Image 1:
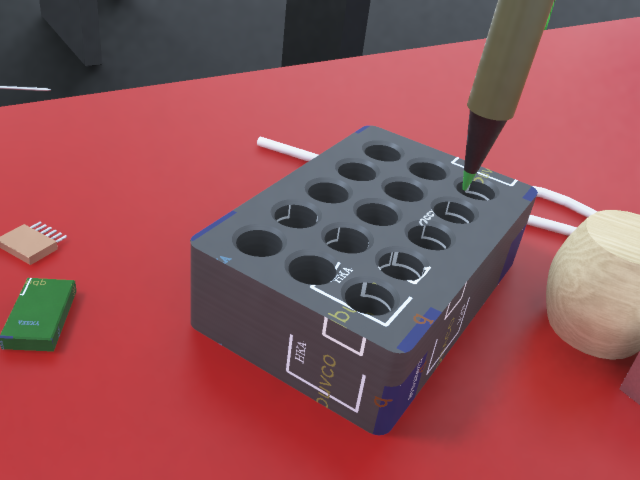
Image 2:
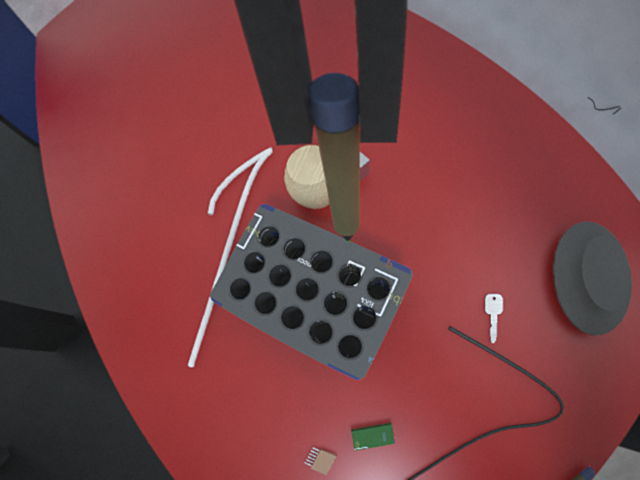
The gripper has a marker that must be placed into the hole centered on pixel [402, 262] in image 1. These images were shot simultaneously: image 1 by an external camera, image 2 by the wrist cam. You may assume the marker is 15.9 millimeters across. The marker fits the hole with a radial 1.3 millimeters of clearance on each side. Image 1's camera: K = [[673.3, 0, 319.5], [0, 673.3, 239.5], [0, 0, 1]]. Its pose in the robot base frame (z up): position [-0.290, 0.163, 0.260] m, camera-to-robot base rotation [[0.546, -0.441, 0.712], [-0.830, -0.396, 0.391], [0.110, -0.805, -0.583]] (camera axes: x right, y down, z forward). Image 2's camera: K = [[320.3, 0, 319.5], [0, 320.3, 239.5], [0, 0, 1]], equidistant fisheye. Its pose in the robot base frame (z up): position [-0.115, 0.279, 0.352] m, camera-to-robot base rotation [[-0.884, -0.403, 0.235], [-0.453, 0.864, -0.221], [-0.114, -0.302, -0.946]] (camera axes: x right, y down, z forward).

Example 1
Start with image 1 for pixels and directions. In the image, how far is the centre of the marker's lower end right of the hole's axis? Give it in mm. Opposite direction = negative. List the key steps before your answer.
Leading end at (464, 189), hole at (402, 262)
Gap along the axis ≈ 37.2 mm
Pushed straight in, it lands at (442, 269)
Its miss has a component of 40.3 px right
Scale that way ≈ 2.57 px/mm
Offset = 40.3 / 2.57 = 15.7 mm
Answer: 15.7
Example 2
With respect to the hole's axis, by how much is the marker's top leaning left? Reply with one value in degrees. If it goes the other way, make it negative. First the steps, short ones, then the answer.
Leading end at (464, 189)
50 mm back along its center line: (507, 57)
If it were straight, that would be at (501, 56)
The difference has a component of 6.2 px right
At about 3.2 px/mm, that's 6.2 / 3.2 = 1.9 mm
Its top leans asin(1.9 / 50) = 2° that way, so its leading end points left
Answer: -2
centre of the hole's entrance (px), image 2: (349, 274)
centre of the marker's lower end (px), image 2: (348, 241)
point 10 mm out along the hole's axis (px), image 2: (349, 271)
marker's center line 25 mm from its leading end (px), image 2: (347, 228)
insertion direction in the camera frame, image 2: [0.11, 0.30, 0.95]
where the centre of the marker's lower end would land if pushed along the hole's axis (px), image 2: (349, 255)
